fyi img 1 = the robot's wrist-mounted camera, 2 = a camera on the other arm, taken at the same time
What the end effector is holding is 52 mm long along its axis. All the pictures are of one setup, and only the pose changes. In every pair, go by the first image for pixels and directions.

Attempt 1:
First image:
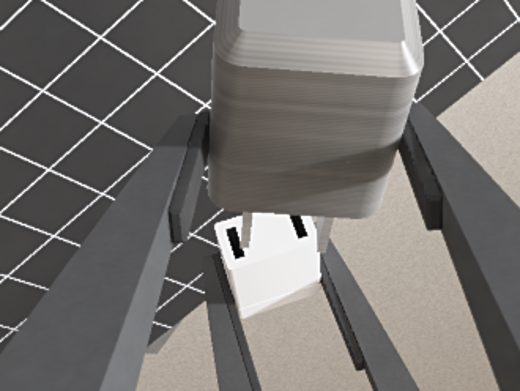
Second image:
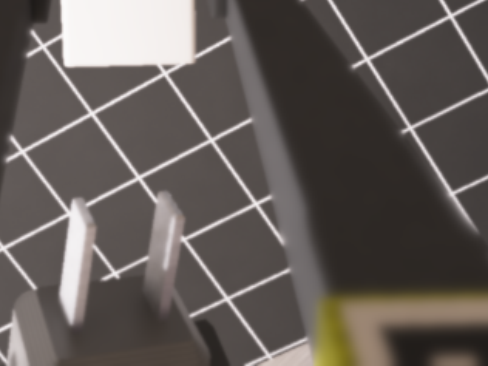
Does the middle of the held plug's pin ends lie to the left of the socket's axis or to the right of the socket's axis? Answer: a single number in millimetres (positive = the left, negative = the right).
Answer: -2.9
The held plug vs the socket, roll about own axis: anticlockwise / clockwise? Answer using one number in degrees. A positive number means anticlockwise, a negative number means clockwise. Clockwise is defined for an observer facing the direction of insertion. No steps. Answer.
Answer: -19.2
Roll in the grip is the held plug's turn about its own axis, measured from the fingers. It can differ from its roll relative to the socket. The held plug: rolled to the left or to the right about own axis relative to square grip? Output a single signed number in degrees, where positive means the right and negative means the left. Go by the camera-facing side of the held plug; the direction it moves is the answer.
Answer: -2.2
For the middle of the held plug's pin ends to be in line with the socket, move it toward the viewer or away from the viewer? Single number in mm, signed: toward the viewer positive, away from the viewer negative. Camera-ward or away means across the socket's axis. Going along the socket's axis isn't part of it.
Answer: -10.7
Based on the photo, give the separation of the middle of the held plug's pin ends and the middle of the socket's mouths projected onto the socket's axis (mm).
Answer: 18.1

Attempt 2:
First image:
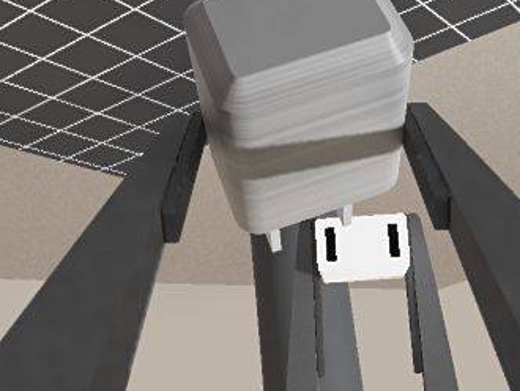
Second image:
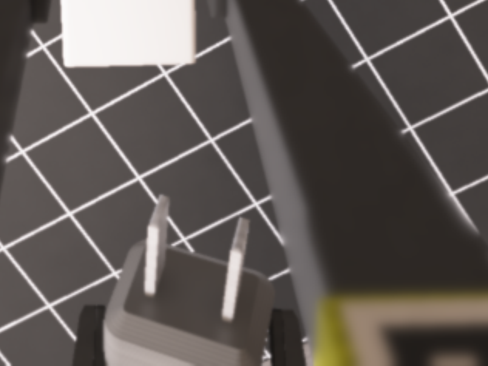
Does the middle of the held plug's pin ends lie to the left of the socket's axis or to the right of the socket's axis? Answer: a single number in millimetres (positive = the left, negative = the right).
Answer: 9.8
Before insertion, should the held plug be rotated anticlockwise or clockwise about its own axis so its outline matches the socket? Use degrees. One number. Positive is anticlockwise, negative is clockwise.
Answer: -18.2
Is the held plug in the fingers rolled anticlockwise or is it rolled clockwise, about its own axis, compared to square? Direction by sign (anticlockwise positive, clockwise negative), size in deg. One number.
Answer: 18.2
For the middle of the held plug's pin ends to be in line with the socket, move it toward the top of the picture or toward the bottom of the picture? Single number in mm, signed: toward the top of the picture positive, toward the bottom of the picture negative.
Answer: 0.7
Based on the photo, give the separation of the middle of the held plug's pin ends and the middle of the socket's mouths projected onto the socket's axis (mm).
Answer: 27.5
